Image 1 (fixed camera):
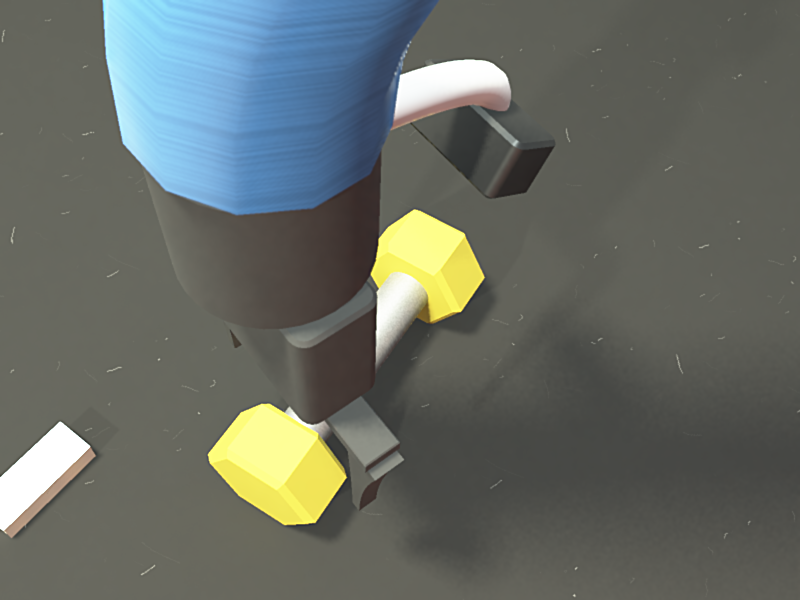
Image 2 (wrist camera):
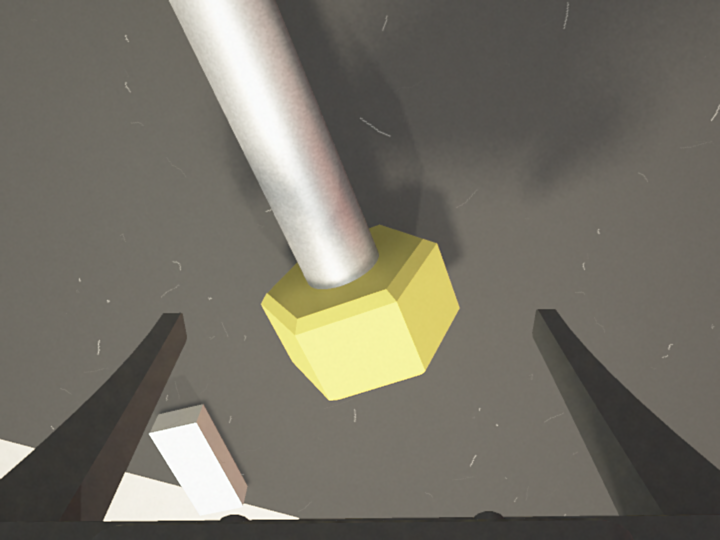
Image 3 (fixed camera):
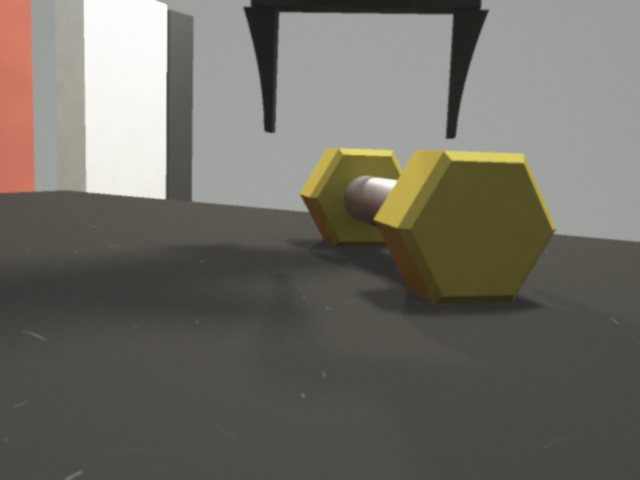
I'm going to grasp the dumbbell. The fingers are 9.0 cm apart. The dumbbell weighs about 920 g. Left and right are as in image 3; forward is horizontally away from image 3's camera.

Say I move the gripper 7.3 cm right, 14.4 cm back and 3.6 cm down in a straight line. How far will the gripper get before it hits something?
About 11.9 cm
